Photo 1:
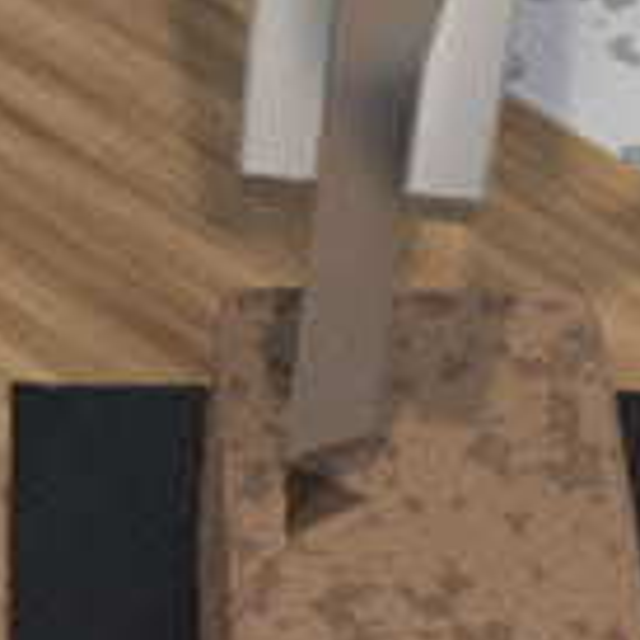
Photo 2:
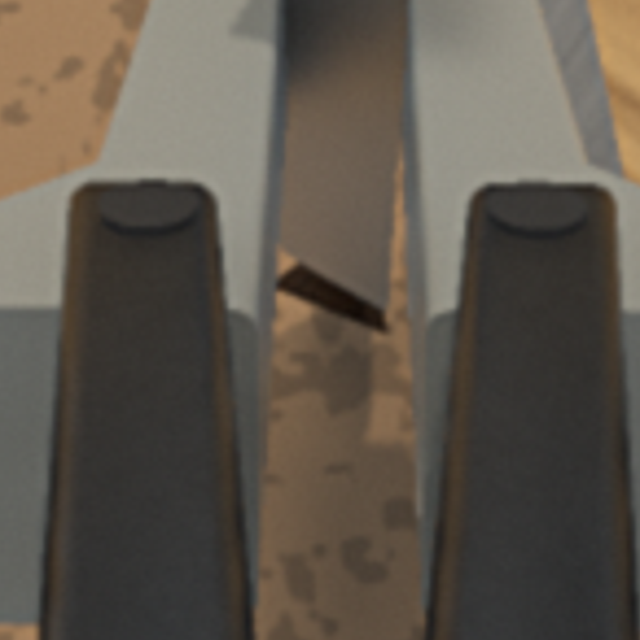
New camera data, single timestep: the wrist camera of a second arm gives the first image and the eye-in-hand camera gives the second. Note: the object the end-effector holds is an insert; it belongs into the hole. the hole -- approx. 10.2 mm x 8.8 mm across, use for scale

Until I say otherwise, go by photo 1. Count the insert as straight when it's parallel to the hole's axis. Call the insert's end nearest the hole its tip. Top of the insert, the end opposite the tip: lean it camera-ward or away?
Away
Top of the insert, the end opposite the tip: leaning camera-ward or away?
Camera-ward
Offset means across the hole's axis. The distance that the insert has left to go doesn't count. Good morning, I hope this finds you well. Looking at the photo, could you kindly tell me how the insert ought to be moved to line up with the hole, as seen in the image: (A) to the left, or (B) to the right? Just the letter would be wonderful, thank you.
B
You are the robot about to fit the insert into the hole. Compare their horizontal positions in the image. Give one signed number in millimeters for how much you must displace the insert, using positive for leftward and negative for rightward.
-0.7 mm
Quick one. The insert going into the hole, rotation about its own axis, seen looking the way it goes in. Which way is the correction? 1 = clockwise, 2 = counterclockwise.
2
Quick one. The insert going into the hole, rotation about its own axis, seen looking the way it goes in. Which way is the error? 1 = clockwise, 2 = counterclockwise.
1
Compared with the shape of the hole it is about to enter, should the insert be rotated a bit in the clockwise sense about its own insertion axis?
No
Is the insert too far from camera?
Yes
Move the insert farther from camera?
No
